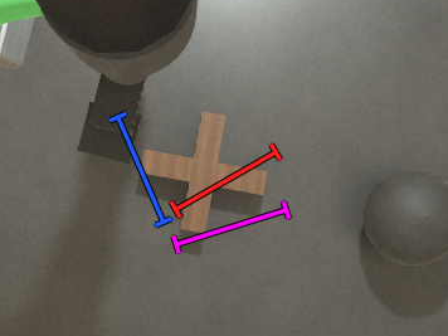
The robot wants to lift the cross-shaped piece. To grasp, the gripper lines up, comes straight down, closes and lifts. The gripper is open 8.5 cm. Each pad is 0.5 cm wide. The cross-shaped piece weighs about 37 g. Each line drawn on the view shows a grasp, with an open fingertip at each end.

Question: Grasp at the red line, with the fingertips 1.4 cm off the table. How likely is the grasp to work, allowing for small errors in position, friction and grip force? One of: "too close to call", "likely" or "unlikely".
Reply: likely
